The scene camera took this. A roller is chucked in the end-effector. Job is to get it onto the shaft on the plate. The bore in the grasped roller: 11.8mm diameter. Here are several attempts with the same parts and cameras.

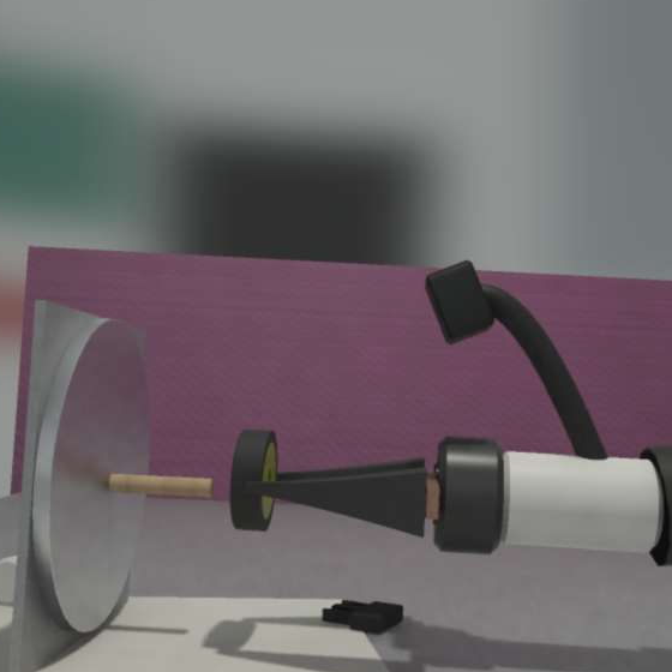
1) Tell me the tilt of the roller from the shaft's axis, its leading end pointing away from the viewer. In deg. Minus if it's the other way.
1.9
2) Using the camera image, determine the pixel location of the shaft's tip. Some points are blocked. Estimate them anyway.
(212, 488)
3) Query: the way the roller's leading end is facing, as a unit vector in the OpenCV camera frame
[-1.00, -0.05, 0.07]

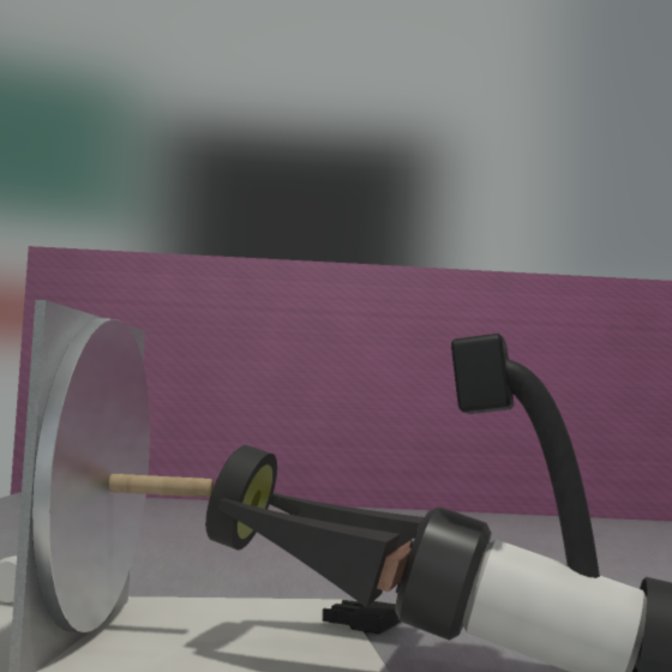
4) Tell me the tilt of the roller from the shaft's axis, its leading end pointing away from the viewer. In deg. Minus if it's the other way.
10.1
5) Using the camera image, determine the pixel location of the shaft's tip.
(212, 488)
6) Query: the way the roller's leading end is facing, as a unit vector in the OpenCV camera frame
[-0.93, -0.28, 0.25]
